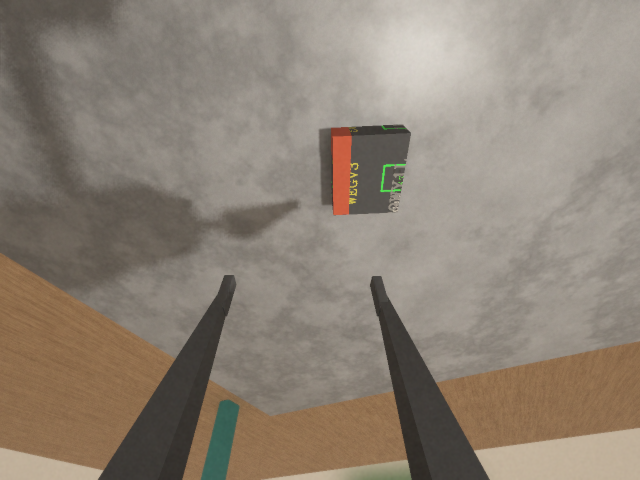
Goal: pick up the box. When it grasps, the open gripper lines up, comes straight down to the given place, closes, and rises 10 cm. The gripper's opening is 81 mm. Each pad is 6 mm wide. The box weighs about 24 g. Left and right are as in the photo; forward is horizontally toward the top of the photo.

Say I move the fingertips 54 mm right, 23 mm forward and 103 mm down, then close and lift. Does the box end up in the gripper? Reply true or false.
true

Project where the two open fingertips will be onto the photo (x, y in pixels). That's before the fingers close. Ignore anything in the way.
[321, 169] and [415, 171]

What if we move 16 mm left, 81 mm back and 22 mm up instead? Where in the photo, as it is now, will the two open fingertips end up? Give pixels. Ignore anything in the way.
[228, 380] and [340, 379]

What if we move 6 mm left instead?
[225, 280] and [360, 280]

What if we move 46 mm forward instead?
[216, 215] and [381, 217]
